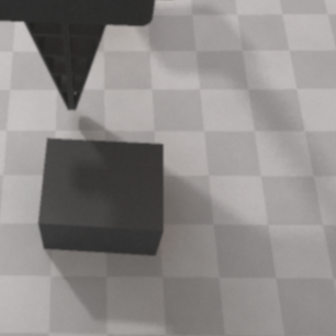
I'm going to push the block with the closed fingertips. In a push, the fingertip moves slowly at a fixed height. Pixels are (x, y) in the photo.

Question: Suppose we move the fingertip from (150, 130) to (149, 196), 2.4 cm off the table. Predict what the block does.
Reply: It slides, and turns clockwise by about 35° (seen from above).
